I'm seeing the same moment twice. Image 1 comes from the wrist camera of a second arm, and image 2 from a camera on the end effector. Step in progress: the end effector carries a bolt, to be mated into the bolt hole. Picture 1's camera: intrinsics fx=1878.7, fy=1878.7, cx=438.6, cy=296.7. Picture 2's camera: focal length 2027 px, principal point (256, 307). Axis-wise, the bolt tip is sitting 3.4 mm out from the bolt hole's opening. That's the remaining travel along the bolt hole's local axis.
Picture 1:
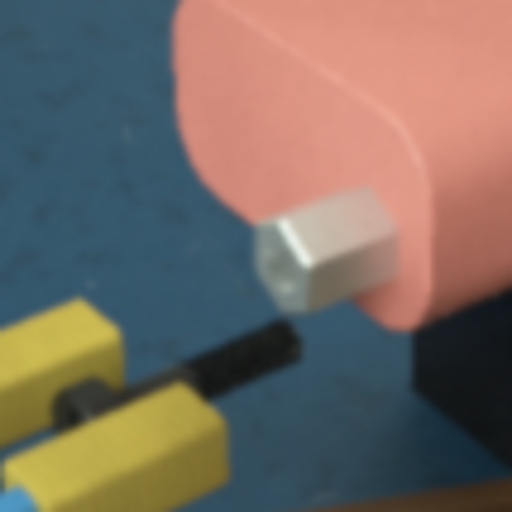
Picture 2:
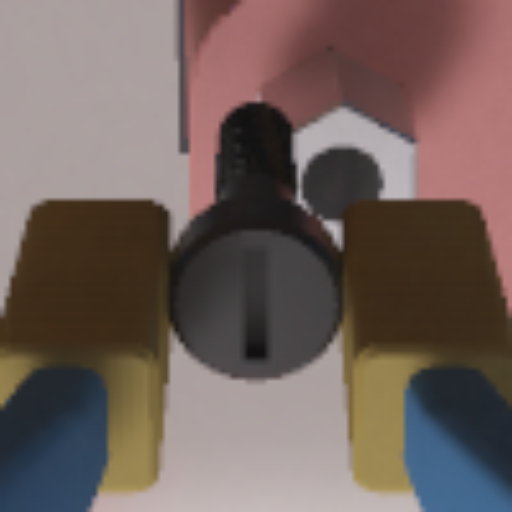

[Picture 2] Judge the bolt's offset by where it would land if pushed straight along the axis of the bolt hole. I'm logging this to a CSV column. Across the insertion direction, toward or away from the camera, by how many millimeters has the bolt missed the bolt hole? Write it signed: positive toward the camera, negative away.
6.5
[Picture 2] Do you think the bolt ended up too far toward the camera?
Yes
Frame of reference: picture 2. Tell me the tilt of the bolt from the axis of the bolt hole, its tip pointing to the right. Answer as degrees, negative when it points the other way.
2
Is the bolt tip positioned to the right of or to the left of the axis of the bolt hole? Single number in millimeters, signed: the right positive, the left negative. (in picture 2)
-6.0
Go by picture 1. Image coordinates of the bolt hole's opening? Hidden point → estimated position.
(280, 267)
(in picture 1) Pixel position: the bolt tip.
(290, 339)
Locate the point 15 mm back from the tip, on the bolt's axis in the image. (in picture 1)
(189, 384)
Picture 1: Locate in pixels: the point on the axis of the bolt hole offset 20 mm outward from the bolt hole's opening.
(141, 321)
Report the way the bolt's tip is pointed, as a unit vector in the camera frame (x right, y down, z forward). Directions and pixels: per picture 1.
[0.76, -0.35, 0.55]
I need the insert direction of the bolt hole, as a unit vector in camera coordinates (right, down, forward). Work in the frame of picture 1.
[0.78, -0.33, 0.53]
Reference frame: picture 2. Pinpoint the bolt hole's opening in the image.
(341, 184)
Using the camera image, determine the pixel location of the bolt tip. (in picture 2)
(255, 136)
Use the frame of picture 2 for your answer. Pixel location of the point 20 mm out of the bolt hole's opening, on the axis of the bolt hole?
(364, 288)
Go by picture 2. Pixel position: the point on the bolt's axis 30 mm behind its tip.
(255, 300)
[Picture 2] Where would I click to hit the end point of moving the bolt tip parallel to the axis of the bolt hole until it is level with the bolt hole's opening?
(254, 121)
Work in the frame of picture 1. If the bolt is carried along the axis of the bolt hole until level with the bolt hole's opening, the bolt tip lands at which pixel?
(313, 329)
